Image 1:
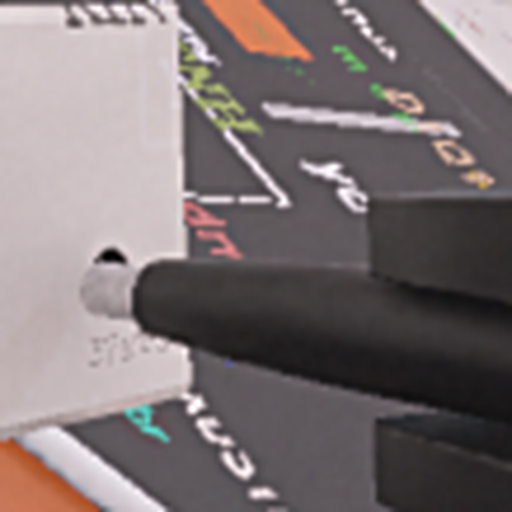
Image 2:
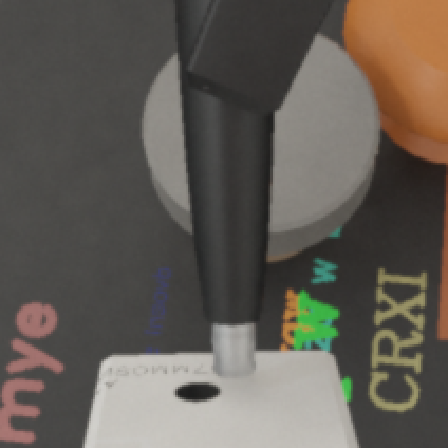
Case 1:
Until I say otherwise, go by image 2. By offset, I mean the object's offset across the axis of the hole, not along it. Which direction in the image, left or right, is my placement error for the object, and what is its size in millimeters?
Right, 3.3 mm

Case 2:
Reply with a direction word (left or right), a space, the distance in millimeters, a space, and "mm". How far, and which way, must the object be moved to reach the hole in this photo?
left 3.3 mm

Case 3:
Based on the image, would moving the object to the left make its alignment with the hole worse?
No

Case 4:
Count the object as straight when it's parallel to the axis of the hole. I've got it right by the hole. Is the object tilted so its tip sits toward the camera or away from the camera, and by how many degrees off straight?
Tip toward the camera, 4°

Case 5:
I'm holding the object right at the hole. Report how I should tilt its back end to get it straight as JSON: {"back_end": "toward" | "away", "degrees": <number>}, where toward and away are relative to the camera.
{"back_end": "toward", "degrees": 4}
